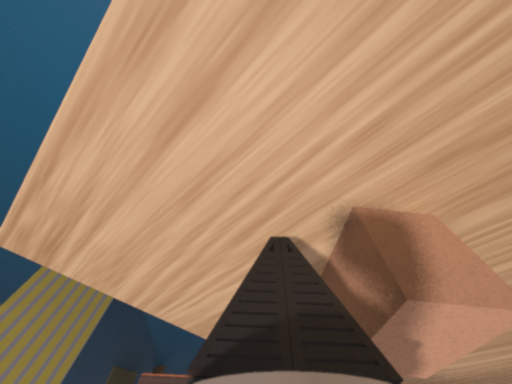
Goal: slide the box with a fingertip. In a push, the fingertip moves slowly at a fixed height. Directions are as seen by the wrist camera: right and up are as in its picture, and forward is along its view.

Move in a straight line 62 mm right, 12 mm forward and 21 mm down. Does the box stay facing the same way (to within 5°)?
Yes
